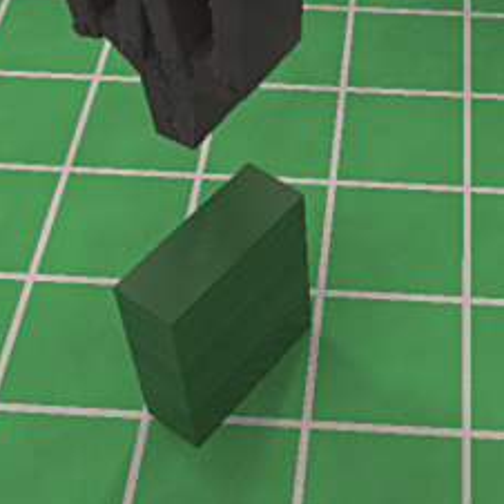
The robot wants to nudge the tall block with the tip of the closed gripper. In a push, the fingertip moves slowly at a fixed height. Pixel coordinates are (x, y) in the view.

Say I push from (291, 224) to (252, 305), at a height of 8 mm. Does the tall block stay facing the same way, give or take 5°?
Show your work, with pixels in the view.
In the view, it goes mostly down.
The center of mass is at (222, 308). Projected to the push's height, it's at (229, 351).
The push's line passes through the center of mass.
Pushing down, through the center of mass, slides it with almost no turn.
Answer: Yes.
